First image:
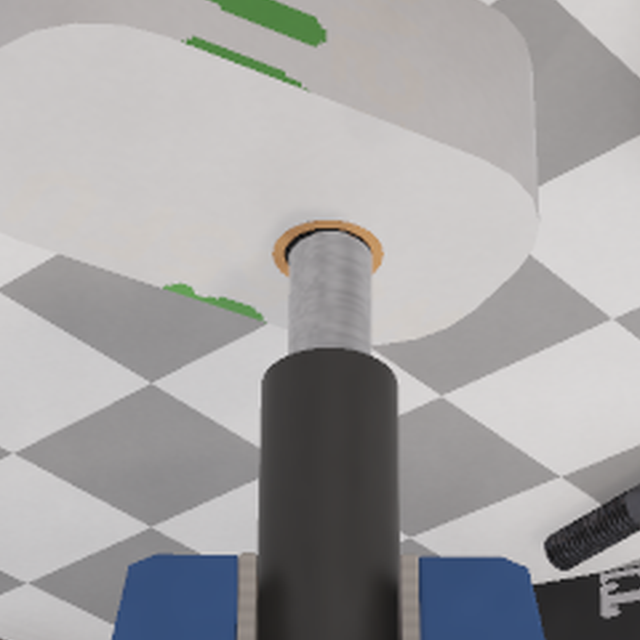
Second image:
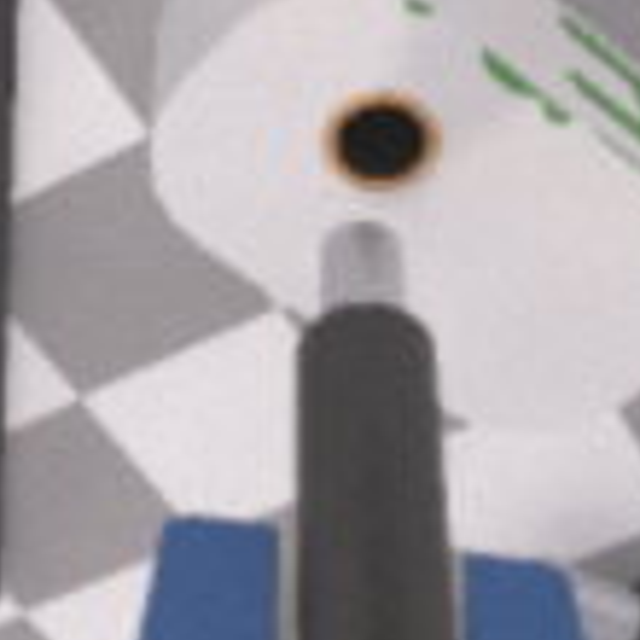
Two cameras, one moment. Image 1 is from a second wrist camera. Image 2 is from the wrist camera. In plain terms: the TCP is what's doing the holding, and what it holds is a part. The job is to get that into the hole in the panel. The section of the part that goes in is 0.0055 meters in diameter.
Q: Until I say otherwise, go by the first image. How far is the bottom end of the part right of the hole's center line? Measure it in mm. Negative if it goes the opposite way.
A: 0.2
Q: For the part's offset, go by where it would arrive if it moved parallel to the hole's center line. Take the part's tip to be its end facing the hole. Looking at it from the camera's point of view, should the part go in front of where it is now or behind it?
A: behind
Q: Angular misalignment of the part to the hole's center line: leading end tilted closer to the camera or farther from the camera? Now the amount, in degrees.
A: 0.0 deg
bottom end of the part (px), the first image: (330, 248)
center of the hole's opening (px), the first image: (327, 254)
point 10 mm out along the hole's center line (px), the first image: (327, 373)
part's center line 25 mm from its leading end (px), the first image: (328, 576)
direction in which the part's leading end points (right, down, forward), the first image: [0.01, -0.89, 0.45]
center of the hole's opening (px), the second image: (381, 142)
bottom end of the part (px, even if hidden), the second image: (361, 247)
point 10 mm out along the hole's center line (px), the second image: (386, 237)
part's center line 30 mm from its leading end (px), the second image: (374, 578)
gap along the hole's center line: 3.8 mm
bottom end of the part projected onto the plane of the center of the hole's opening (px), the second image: (359, 212)
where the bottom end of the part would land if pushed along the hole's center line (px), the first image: (330, 203)
